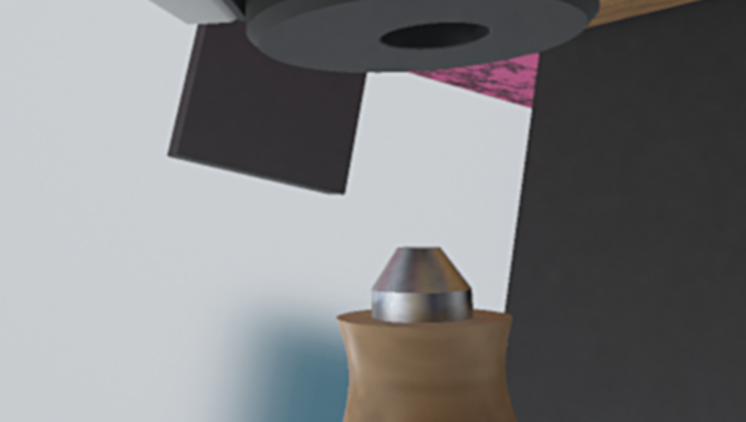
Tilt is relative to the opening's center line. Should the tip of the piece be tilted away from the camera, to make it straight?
Yes

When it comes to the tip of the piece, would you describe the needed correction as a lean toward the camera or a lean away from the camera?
Away

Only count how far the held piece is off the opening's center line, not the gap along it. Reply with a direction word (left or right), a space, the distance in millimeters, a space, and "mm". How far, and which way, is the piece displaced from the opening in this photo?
left 4.4 mm
